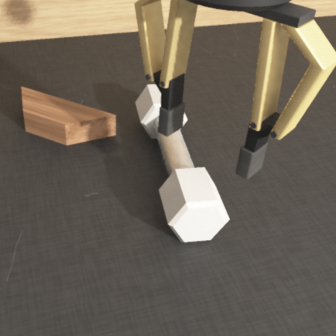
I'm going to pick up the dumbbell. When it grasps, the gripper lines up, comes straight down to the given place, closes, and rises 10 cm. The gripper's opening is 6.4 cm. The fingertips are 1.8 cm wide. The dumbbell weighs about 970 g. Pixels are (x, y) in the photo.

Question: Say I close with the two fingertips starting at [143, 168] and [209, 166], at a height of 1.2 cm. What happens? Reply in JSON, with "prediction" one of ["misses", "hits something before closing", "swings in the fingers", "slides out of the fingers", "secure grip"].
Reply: {"prediction": "secure grip"}
